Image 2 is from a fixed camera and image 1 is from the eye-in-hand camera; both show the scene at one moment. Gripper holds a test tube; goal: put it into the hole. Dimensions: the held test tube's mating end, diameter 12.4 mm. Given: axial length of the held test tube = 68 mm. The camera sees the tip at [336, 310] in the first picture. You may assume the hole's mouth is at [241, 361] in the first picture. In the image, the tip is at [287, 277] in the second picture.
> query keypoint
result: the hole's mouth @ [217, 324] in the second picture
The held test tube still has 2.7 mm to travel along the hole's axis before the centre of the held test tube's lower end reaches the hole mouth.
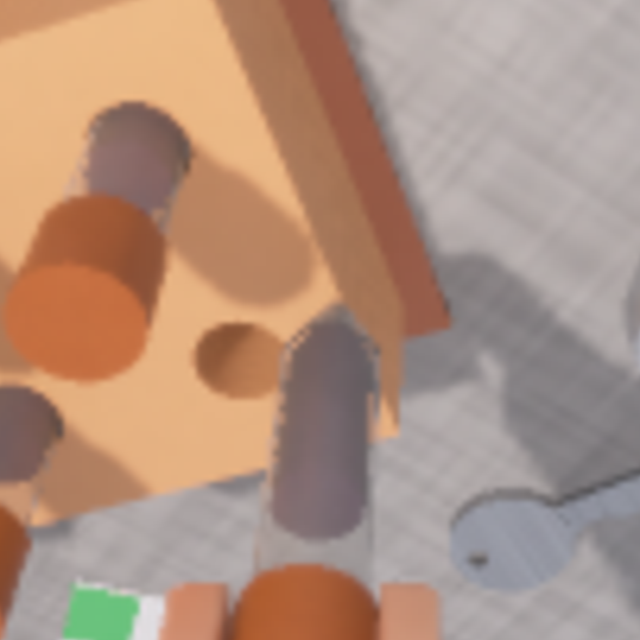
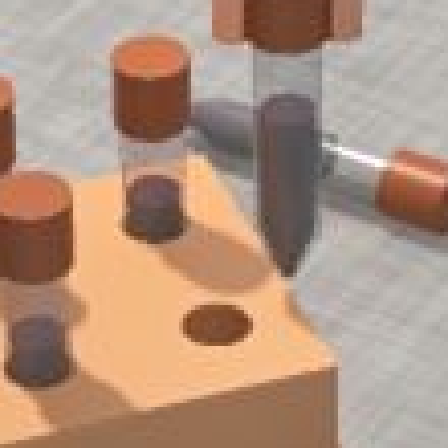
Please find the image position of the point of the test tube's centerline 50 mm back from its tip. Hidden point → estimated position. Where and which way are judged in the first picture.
[310, 587]

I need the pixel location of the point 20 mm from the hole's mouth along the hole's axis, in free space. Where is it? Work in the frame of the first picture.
[224, 456]

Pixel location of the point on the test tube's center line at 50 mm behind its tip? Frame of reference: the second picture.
[287, 52]

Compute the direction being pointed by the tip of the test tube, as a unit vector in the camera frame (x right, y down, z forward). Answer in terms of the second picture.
[0.02, 0.83, 0.55]

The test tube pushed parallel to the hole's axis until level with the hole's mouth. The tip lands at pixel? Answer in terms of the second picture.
[287, 288]

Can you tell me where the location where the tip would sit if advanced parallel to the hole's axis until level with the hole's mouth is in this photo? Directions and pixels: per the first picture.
[337, 299]

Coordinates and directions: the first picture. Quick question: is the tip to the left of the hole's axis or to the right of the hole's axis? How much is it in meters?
right, 0.0116 m

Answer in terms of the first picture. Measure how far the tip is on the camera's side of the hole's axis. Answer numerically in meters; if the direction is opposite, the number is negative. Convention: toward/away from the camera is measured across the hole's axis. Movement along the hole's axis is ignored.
+0.0125
